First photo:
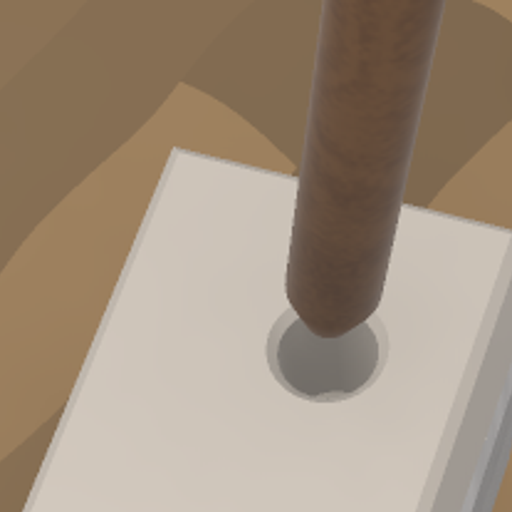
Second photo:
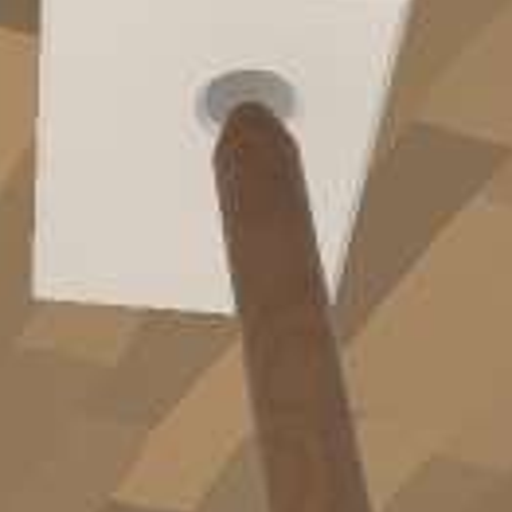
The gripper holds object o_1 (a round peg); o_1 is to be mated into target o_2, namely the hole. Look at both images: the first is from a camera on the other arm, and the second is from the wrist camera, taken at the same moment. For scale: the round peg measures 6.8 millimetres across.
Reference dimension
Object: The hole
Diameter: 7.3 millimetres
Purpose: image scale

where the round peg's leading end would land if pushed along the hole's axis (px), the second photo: (249, 97)
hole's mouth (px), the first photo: (327, 347)
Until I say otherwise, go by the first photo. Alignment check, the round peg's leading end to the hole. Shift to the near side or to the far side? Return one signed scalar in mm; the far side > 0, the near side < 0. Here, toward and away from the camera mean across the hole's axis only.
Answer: -1.3
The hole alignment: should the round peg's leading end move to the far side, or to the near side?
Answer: near side
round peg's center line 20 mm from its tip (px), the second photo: (285, 319)
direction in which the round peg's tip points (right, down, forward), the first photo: [-0.04, 0.35, 0.94]
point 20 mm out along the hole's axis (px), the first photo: (312, 188)
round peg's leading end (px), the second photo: (249, 118)
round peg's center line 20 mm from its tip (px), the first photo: (357, 154)
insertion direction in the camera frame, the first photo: [0.09, 0.37, 0.93]
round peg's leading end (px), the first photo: (328, 315)
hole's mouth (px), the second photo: (250, 109)
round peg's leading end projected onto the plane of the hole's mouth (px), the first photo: (330, 332)
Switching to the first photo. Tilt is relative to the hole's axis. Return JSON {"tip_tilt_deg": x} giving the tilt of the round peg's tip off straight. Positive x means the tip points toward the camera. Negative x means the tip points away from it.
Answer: {"tip_tilt_deg": -2}
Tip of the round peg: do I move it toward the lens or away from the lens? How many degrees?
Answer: Toward the lens, 2°
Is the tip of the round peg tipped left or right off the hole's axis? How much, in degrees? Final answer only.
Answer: 8° left
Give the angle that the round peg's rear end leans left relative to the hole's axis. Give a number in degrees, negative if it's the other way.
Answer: -8
